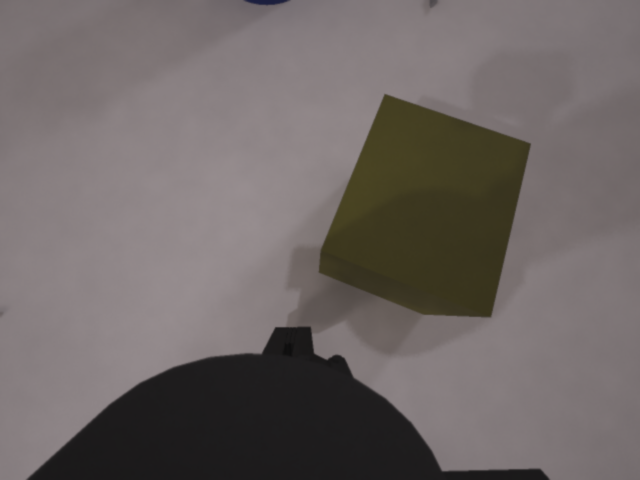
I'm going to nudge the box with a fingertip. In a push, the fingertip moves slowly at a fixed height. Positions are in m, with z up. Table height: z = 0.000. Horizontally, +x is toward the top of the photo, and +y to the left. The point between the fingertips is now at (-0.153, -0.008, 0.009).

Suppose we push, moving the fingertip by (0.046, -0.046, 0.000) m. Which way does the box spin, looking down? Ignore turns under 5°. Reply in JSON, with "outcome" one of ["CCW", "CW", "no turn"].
{"outcome": "no turn"}

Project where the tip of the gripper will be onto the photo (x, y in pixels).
(368, 257)

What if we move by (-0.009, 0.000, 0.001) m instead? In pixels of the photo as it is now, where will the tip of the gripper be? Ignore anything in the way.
(292, 352)

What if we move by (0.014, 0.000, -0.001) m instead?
(293, 310)

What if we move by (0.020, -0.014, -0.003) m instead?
(316, 299)
